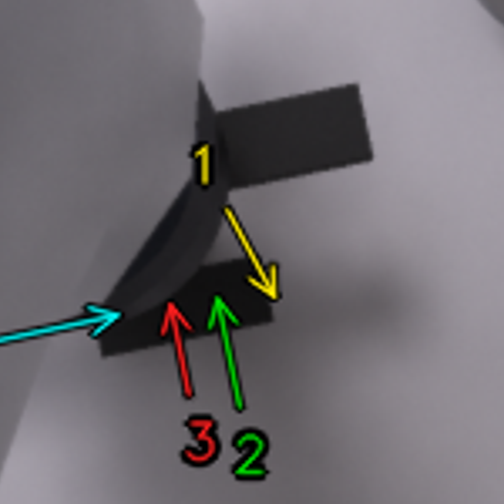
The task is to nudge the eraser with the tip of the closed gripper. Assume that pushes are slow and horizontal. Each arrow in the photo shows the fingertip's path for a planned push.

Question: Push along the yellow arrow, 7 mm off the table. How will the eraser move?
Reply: It slides, and turns clockwise by about 35° (seen from above).
